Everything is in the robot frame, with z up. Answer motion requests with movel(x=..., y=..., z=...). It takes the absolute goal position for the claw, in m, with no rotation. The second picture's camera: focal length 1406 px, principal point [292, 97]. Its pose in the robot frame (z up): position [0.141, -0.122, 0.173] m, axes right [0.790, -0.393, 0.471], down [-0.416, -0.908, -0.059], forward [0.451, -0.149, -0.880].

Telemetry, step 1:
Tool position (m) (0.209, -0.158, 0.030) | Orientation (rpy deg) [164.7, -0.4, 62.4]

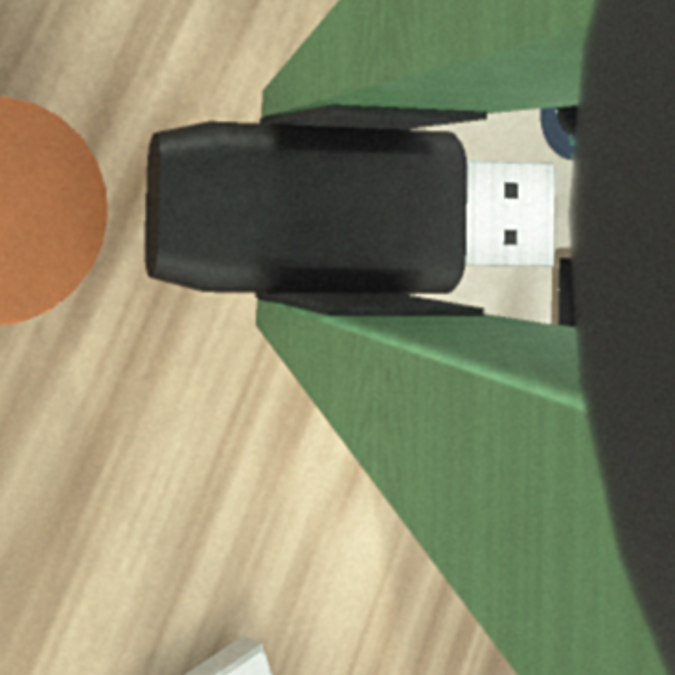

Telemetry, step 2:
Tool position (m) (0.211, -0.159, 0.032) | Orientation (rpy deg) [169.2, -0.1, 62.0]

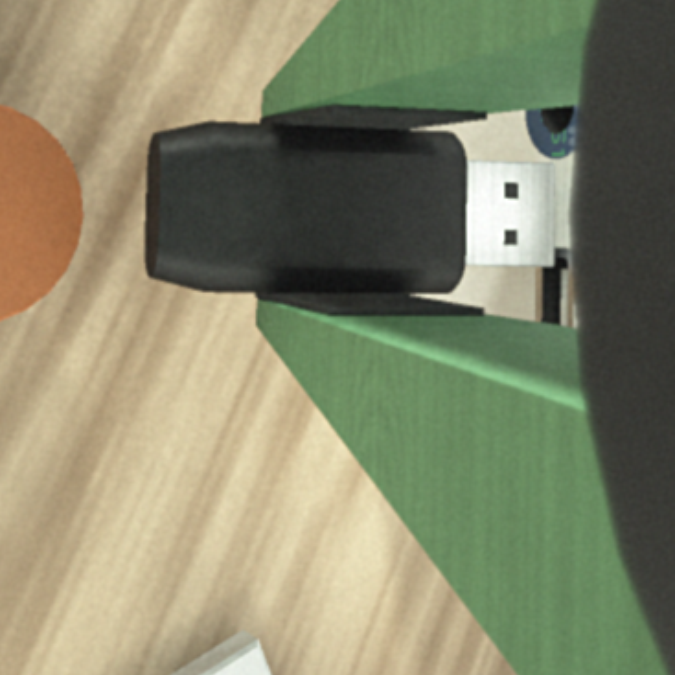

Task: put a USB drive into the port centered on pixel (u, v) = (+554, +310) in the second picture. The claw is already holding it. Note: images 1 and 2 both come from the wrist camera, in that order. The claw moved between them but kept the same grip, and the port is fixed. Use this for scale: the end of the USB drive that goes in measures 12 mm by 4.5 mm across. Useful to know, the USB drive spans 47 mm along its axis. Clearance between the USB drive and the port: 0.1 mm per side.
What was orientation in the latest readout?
[169.2, -0.1, 62.0]
